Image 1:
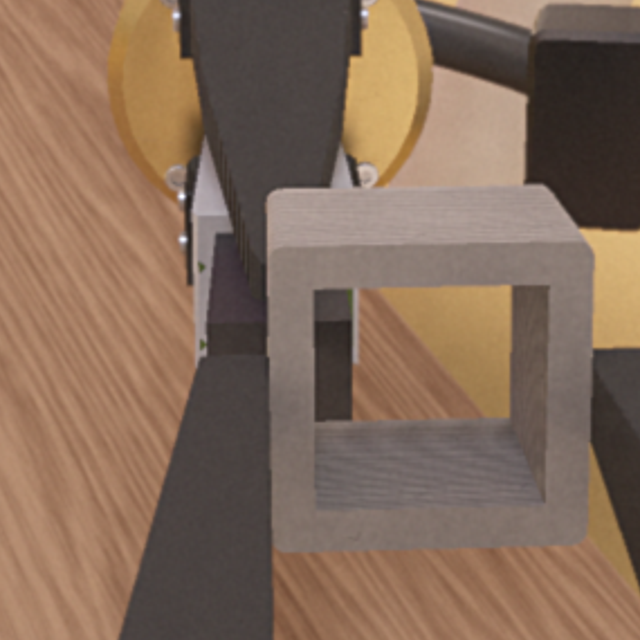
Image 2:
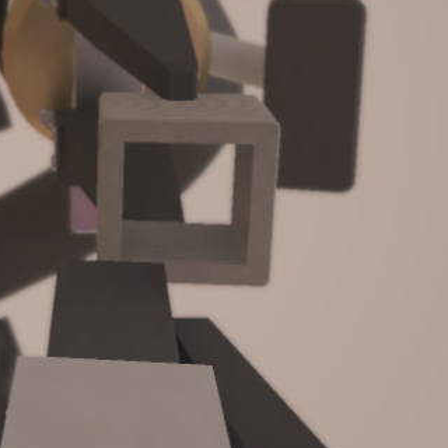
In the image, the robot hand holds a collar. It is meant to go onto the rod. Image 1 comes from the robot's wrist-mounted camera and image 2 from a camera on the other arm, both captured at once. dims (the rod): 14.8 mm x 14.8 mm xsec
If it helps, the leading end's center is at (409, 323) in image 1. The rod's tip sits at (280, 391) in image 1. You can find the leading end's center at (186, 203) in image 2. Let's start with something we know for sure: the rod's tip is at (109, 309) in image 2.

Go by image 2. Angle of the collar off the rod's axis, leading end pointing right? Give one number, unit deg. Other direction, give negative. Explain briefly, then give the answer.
Leading end at (186, 203)
10 mm back along its center line: (180, 184)
If it were straight, that would be at (181, 184)
The difference has a component of 0.7 px left
At about 6.32 px/mm, that's 0.7 / 6.32 = 0.1 mm
Its tail end leans asin(0.1 / 10) = 1° that way, so its leading end points right
Final answer: 1
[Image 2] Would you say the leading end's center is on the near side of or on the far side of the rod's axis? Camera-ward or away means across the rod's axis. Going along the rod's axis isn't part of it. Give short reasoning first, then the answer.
Image 2: leading end at (186, 203), rod at (109, 309)
Image 1: leading end at (409, 323), rod at (280, 391)
Let g be the gap along the axis, d the offset away from image 2's camera, and s the offset to the right in image 2
s ≈ 12.9 mm
In image 2 it looks 15.8 mm out along the axis: 0.41 g - 0.91 d + 0.1 s = 15.8
In image 1 it looks 12.3 mm across the axis (right is positive): -0.99 d + 0.17 s = 12.3
Solving: g = 12.7 mm, d = -10.2 mm
Final answer: near side
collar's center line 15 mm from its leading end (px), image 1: (426, 381)
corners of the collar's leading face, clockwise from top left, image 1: (266, 188), (552, 183), (546, 452), (269, 458)
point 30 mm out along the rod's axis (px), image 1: (284, 520)
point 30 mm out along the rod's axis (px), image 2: (108, 236)
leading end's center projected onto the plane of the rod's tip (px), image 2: (193, 232)
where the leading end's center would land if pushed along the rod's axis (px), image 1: (397, 283)
